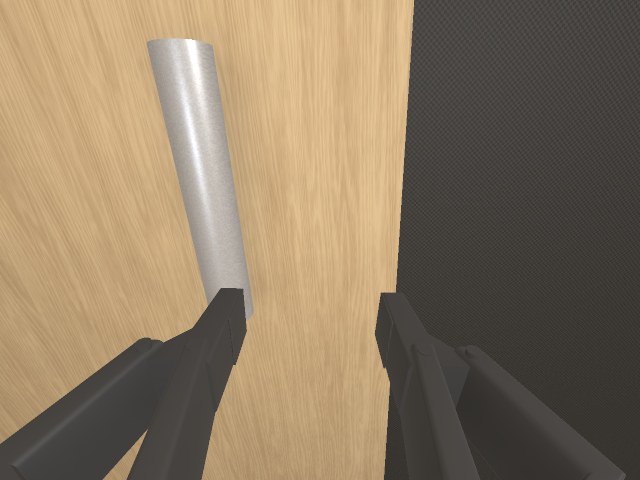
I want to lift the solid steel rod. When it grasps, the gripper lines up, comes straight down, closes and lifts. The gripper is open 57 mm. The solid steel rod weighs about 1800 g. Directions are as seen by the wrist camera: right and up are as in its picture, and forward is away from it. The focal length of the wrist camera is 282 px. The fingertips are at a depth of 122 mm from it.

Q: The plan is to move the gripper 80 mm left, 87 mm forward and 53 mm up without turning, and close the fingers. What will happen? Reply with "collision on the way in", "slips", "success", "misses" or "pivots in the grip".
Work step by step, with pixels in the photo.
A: Open fingertips: [168, 208] and [246, 211]
Their height above the table: 29 mm
Way in: clear.
The fingers overlap it by 9 mm from their tips.
They meet a corner or a slope.
That's too steep for friction to hold.
Answer: slips

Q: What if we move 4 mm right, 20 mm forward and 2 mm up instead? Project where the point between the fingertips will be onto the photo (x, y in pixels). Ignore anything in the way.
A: [321, 298]

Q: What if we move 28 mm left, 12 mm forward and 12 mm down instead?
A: [252, 330]

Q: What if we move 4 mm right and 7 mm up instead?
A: [320, 294]

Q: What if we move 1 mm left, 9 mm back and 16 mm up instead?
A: [308, 279]

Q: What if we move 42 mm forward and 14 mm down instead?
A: [313, 318]

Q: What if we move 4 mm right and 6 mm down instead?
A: [321, 325]

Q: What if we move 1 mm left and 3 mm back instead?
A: [308, 314]

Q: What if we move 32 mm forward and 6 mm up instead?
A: [313, 286]
